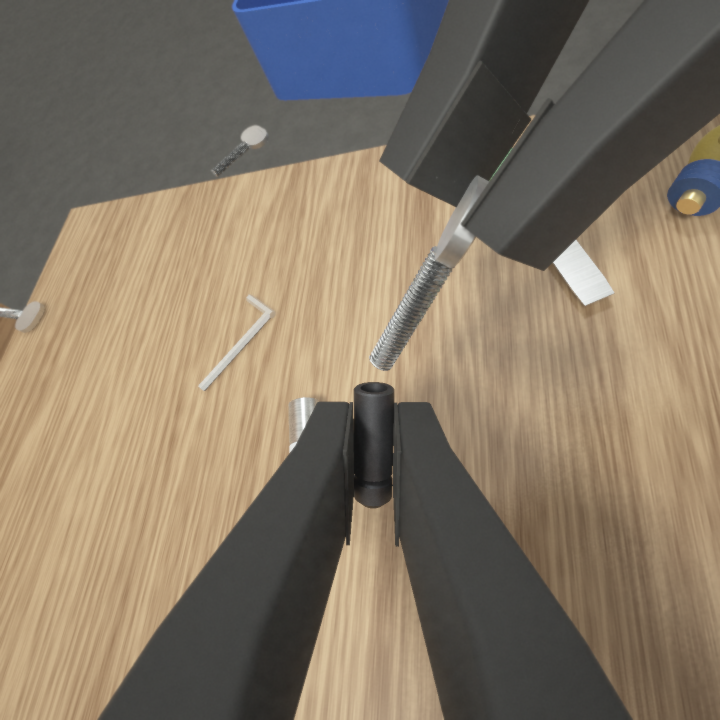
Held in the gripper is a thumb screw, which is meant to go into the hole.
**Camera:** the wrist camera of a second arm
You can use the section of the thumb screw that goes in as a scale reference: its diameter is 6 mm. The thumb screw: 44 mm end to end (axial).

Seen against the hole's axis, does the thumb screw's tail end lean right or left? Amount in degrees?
25° right

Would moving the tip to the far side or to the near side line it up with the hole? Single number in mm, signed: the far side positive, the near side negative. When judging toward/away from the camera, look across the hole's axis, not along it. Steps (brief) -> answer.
Tip at [380, 362], hole at [374, 387]
Gap along the axis ≈ 5.6 mm
Pushed straight in, it lands at [379, 385]
Its miss has a component of 2.2 px to the far side
Scale that way ≈ 1.41 px/mm
Offset = 2.2 / 1.41 = 1.6 mm
Answer: -1.6

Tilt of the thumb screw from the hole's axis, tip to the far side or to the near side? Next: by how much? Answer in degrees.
21° to the far side

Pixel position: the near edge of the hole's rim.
[373, 392]

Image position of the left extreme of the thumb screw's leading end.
[368, 358]

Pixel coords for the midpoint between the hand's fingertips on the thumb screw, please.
[463, 217]

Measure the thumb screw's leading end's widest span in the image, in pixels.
25

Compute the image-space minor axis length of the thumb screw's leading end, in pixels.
13

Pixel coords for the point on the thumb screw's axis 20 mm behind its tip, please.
[421, 293]

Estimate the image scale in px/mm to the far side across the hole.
1.4

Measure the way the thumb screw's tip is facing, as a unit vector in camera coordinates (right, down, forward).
[-0.41, 0.72, 0.56]
